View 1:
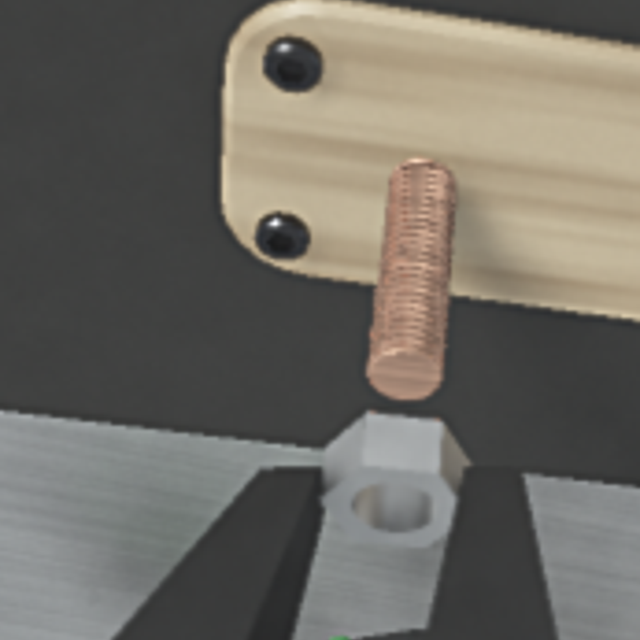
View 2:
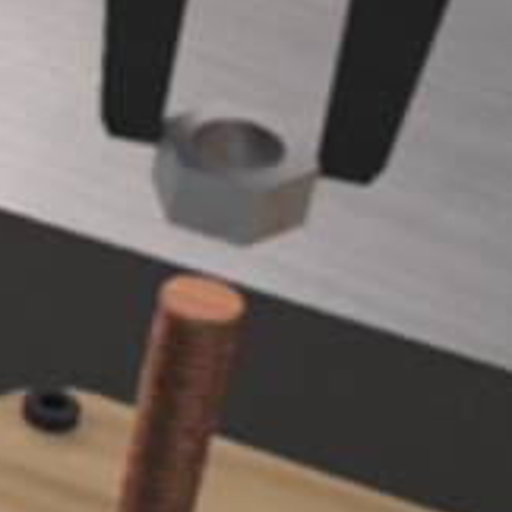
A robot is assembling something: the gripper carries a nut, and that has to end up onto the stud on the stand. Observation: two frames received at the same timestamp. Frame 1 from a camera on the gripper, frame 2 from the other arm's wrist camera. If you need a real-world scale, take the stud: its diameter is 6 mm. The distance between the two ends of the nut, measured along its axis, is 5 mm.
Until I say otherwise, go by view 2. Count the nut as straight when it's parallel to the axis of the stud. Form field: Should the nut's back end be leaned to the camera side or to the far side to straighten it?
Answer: The back end should be leaned 3.2° to the far side.
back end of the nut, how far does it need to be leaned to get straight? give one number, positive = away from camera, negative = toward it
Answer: +3.2°
